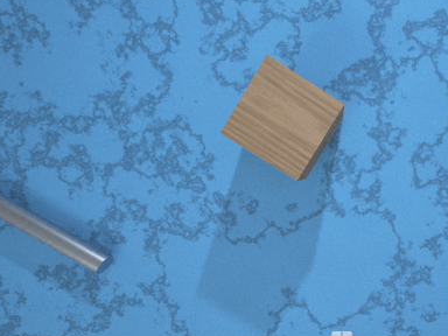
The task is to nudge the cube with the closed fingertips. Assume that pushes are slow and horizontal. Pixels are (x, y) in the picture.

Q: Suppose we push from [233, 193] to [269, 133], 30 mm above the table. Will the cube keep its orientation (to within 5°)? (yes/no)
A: no
